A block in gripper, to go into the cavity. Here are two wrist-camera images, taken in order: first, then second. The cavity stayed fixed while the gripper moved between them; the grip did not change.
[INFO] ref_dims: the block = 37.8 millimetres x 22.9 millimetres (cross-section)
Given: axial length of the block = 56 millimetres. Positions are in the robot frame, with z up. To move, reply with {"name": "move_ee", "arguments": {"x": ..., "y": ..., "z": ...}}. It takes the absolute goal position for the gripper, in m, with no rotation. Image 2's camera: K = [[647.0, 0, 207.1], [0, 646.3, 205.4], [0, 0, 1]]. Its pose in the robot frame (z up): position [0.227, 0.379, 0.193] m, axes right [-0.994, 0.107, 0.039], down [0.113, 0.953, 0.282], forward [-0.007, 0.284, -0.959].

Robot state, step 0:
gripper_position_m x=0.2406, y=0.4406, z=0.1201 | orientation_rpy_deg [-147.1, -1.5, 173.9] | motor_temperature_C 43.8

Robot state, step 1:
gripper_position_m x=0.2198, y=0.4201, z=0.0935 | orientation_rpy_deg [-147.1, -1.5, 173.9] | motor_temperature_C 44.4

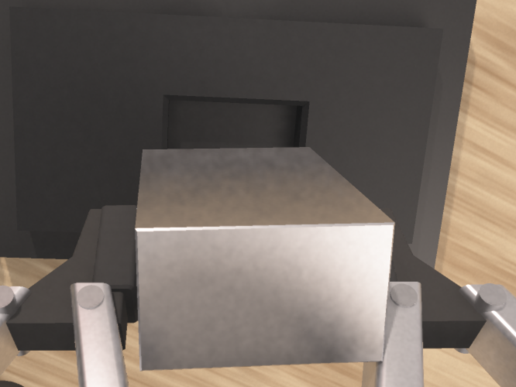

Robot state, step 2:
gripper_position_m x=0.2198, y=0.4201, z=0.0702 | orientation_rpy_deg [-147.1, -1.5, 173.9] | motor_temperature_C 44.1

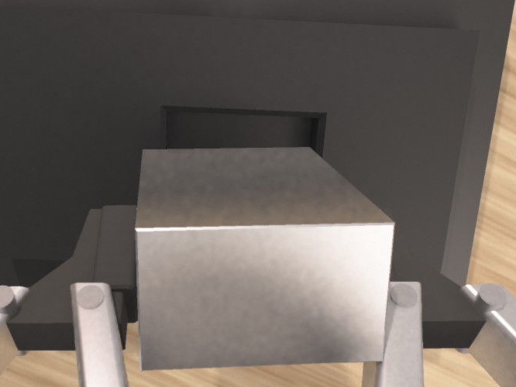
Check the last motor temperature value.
44.1 C
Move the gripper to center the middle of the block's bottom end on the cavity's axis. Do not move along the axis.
{"name": "move_ee", "arguments": {"x": 0.2143, "y": 0.4171, "z": 0.0702}}
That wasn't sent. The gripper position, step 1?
x=0.2198, y=0.4201, z=0.0935
